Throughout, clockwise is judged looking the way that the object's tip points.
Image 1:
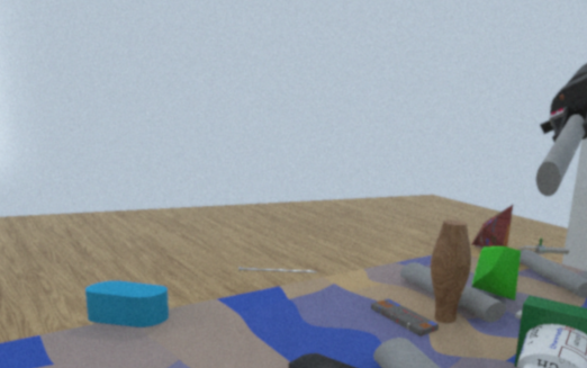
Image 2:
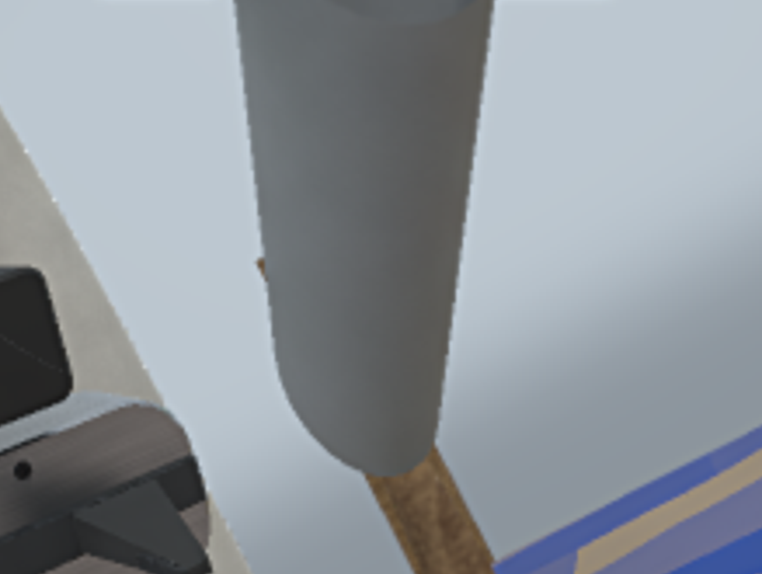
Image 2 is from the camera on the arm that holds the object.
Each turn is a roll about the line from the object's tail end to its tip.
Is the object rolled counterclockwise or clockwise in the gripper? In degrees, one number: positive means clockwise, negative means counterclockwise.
-30

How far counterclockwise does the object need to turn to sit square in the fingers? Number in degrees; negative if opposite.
-30
